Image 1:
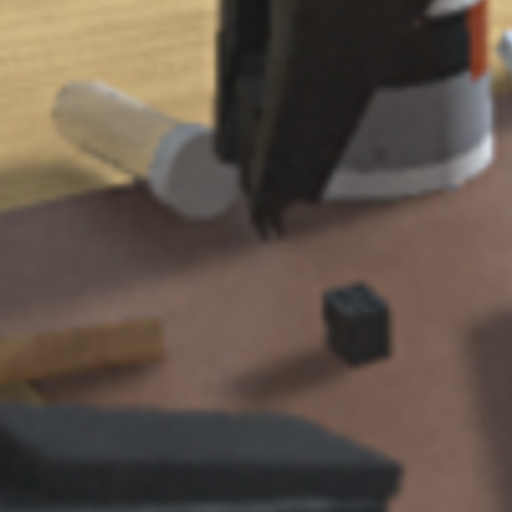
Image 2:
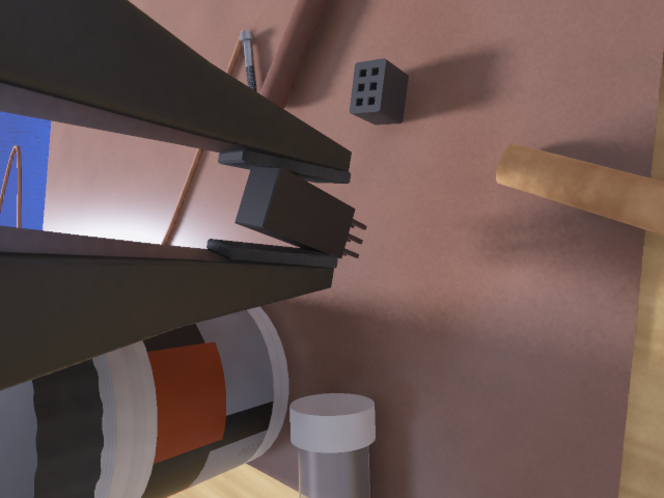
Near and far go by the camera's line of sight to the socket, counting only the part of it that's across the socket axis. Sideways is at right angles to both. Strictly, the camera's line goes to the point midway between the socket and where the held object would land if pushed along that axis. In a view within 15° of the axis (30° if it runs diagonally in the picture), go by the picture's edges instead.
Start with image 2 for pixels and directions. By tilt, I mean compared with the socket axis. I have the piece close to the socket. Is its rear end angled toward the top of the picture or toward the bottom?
Top

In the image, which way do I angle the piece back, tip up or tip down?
Tip up

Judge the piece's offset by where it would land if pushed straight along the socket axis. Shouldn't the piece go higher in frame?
Yes

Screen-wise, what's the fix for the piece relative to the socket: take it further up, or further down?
Take it further up on the screen.

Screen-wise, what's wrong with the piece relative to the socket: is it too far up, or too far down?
It's too far down on the screen.
